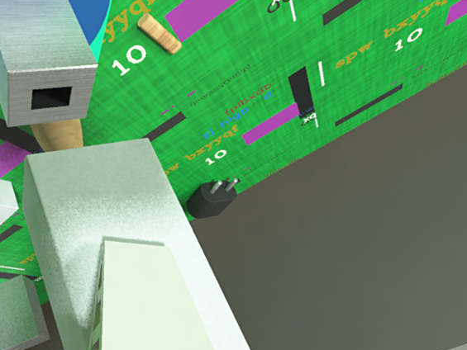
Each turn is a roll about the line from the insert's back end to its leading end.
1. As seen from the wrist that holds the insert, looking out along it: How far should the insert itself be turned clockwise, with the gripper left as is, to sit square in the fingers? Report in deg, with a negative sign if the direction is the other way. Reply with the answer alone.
0
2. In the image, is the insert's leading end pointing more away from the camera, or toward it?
away
